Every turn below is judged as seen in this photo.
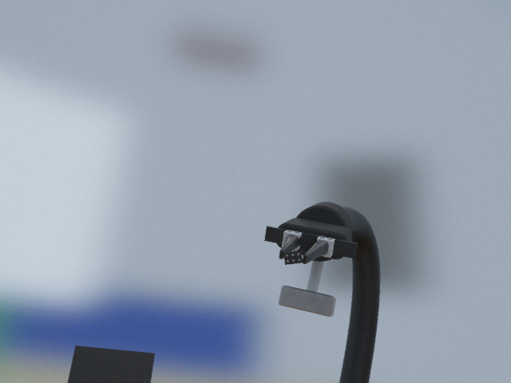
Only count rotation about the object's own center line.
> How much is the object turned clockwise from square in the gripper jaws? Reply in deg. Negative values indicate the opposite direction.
-18
